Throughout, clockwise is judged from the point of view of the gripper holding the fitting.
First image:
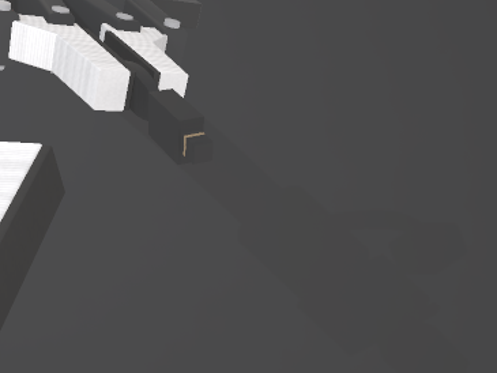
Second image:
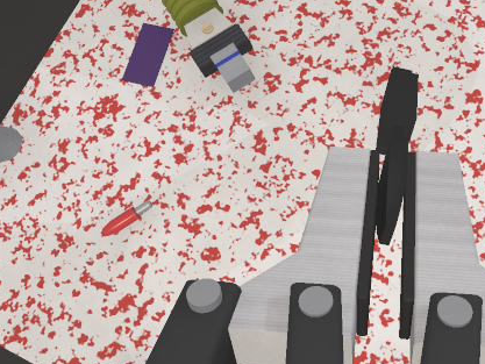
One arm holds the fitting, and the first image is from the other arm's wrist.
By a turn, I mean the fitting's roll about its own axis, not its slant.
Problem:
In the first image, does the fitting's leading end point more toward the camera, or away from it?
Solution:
toward
